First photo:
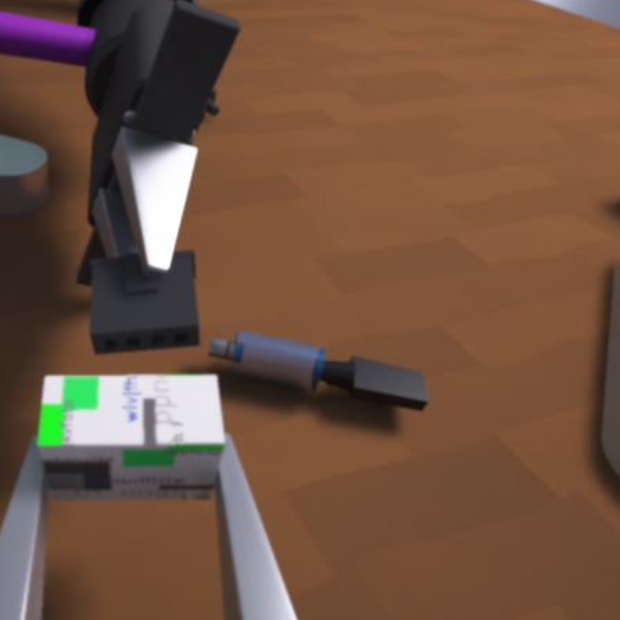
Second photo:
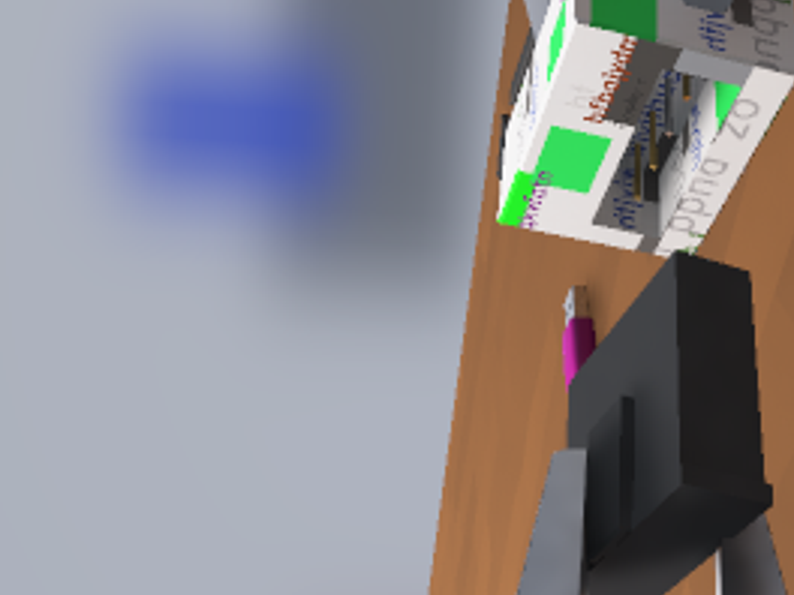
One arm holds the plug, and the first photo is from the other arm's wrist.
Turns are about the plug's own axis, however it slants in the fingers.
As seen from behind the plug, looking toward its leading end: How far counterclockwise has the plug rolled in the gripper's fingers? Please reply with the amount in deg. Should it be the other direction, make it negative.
-26
